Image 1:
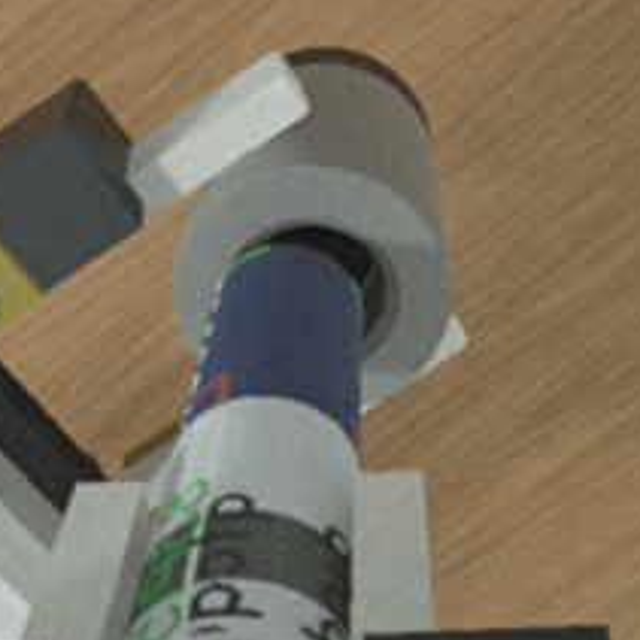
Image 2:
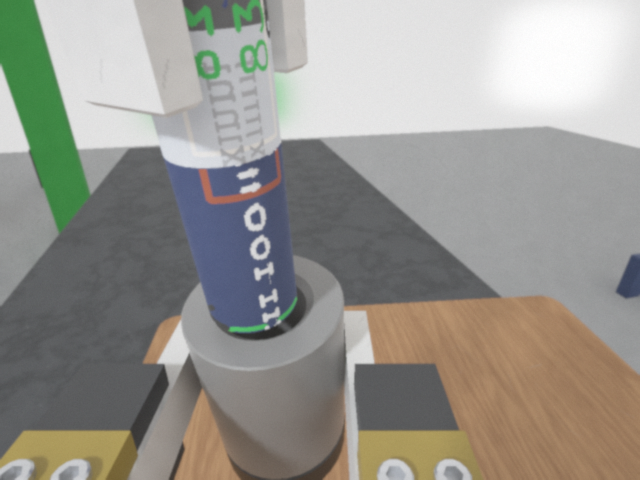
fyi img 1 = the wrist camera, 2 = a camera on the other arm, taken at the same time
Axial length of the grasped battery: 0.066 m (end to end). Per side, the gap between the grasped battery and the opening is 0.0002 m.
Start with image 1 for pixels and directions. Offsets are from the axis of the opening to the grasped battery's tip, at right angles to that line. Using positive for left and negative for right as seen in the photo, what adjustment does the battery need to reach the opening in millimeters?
-2.9 mm
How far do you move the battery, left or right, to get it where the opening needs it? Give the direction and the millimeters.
2.9 mm right
